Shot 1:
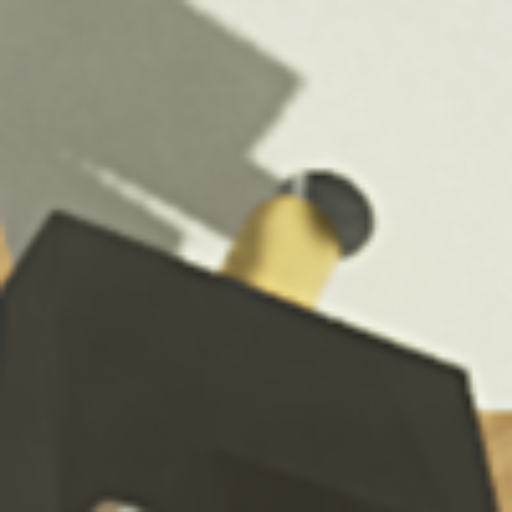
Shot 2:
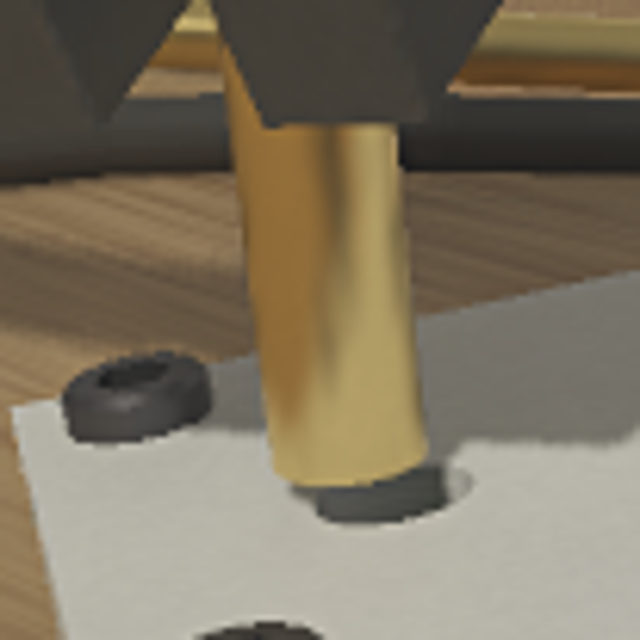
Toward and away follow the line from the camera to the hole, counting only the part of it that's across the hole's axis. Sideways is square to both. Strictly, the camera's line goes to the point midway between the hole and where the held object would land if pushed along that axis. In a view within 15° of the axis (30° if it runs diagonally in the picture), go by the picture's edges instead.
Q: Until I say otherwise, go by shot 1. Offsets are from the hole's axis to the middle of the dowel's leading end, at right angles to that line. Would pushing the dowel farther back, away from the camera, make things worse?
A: Yes
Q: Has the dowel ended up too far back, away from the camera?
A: Yes
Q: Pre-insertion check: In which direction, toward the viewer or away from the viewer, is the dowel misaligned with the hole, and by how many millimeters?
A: Away from the viewer, 2.1 mm
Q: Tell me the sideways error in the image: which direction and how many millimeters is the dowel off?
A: Left, 1.0 mm
